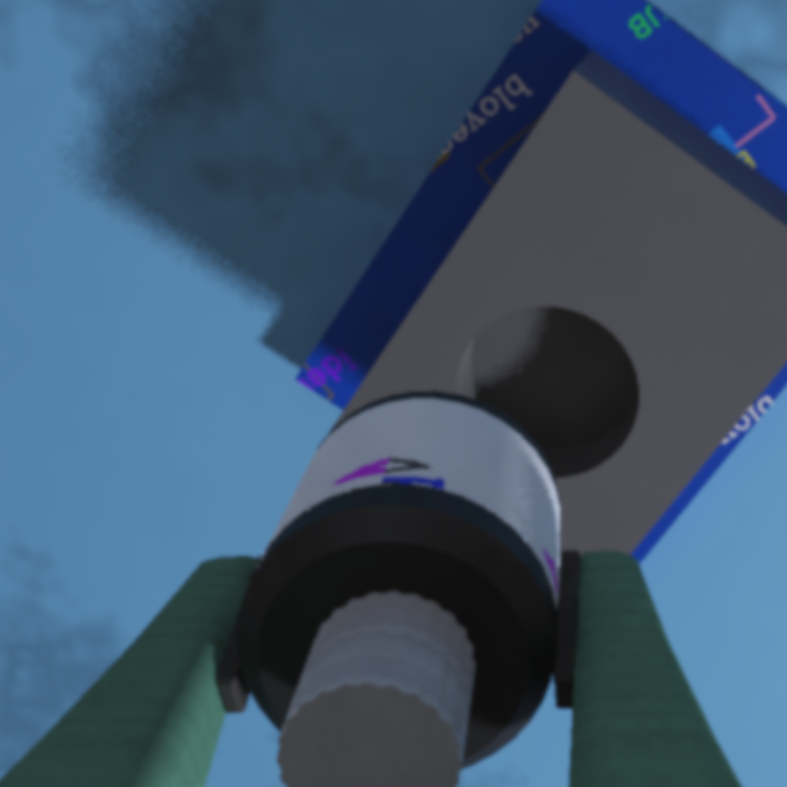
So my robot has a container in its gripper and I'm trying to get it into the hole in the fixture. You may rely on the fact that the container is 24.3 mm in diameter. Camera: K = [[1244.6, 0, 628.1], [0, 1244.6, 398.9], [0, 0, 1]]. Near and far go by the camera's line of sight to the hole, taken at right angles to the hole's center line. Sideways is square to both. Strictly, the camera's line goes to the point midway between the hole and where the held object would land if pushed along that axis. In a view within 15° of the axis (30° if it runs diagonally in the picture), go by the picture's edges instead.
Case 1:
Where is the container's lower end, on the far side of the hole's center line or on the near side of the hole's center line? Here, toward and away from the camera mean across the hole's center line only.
Near side
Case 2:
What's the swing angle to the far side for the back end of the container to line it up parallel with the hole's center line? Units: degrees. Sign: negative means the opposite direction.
2.3
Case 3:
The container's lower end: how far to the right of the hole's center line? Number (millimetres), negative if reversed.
-8.1
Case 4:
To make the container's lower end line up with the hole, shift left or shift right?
Right
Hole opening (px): (547, 394)
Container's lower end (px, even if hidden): (433, 501)
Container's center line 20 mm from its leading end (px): (407, 606)
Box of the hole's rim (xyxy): [456, 305, 639, 478]
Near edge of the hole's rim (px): (580, 312)
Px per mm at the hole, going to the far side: 5.7
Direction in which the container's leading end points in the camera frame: [-0.04, -0.35, 0.94]
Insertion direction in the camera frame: [0.06, -0.35, 0.93]
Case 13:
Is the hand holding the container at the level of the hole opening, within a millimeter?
No
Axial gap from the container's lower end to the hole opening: 82.9 mm
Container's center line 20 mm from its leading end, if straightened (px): (384, 607)
